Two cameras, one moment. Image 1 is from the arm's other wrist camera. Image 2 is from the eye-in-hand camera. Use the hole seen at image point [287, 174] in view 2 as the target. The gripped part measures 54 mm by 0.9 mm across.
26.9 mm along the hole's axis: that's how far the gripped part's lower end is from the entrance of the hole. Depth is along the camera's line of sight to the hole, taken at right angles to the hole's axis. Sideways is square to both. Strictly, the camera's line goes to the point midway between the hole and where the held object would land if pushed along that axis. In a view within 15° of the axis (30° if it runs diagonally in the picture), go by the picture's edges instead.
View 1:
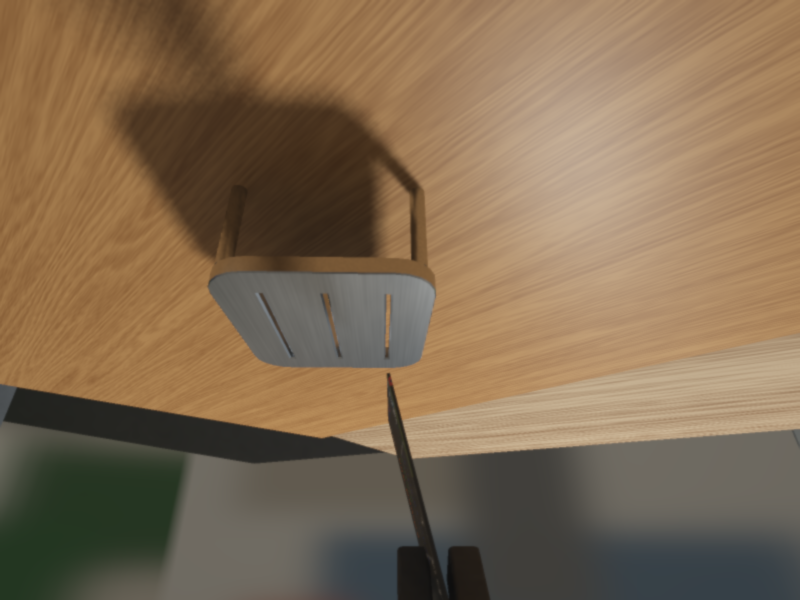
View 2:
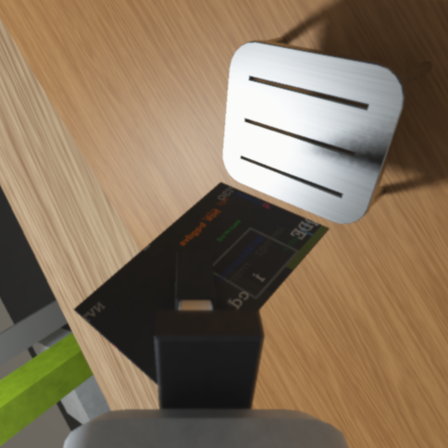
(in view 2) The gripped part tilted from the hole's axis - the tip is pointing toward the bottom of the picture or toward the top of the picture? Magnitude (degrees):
up, 9 degrees

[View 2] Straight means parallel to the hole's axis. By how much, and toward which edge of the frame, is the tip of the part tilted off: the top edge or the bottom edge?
9° toward the top edge

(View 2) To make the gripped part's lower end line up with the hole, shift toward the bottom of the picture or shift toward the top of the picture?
up

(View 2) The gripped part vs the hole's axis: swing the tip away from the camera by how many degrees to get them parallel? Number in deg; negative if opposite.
+11

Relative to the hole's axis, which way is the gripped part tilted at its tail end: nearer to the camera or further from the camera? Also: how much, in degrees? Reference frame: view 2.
further, 11 degrees

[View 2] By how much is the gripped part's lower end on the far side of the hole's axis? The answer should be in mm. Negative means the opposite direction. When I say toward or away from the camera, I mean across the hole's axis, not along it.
-5.3

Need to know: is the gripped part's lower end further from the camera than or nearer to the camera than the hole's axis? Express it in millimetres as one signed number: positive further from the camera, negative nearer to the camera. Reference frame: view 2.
-5.3

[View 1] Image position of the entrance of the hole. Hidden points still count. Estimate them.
(387, 332)

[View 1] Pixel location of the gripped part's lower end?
(388, 400)

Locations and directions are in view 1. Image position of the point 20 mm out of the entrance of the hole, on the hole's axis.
(387, 386)

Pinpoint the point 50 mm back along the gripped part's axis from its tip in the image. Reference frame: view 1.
(435, 585)

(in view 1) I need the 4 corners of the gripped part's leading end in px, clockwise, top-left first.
(386, 374), (389, 373), (390, 417), (387, 418)

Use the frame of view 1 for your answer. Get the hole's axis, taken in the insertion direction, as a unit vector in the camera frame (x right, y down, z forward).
[0.00, -0.89, 0.47]

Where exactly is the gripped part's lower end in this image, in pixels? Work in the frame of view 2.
(270, 203)

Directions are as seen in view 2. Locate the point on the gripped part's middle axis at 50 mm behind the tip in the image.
(191, 280)

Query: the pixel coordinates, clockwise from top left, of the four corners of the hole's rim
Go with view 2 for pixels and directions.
(242, 156), (339, 193), (338, 196), (242, 158)

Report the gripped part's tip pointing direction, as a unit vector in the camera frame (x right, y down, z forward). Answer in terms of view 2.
[0.67, -0.61, 0.42]

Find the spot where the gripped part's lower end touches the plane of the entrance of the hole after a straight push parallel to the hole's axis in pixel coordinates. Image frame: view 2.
(302, 181)

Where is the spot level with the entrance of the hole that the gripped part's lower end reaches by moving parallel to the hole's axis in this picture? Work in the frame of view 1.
(388, 321)
